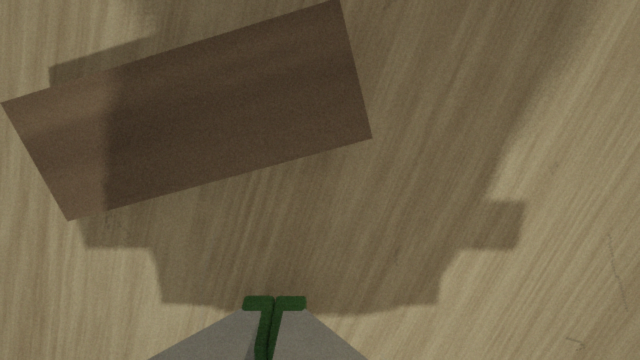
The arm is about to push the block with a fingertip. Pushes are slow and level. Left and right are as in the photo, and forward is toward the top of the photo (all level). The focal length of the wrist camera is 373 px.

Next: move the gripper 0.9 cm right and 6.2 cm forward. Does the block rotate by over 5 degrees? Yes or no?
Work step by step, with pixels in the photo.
The push goes from [276, 317] to [311, 37].
In the photo, it goes mostly up.
The center of mass is at [200, 114].
The push's line passes right of the center of mass.
Pushing up, right of the center of mass, turns it counterclockwise.
Answer: Yes
